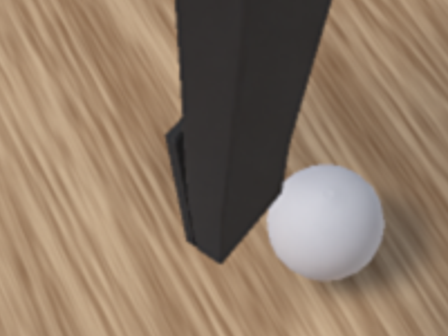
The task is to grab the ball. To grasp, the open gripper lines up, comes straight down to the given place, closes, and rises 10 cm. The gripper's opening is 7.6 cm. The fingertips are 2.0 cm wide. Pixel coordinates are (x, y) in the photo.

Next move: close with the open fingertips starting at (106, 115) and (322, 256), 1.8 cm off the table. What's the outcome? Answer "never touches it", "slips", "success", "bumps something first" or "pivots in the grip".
bumps something first
